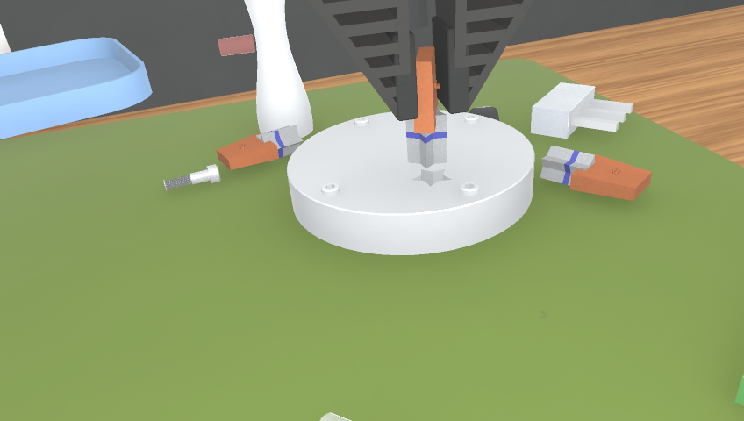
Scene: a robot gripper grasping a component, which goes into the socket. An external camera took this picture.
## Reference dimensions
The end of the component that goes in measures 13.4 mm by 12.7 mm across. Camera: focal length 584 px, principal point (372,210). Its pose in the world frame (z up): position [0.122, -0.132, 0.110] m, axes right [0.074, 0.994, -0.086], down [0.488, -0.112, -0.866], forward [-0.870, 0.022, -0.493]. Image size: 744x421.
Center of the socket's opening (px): (431,176)
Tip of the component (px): (427,159)
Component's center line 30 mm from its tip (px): (425,75)
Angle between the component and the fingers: 2 degrees
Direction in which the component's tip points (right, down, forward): [0.07, 0.85, 0.52]
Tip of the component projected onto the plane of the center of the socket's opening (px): (428,181)
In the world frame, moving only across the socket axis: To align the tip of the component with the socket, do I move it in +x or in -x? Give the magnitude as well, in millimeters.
-x, 3.5 mm
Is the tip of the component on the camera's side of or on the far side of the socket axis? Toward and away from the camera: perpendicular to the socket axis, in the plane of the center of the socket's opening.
Camera's side
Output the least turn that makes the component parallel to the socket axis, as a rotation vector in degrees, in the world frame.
[1, -2, 0]
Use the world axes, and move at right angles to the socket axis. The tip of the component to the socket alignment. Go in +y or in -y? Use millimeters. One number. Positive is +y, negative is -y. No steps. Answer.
1.7
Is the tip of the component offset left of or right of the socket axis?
Left
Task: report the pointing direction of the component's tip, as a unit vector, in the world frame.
[-0.03, -0.01, -1.00]
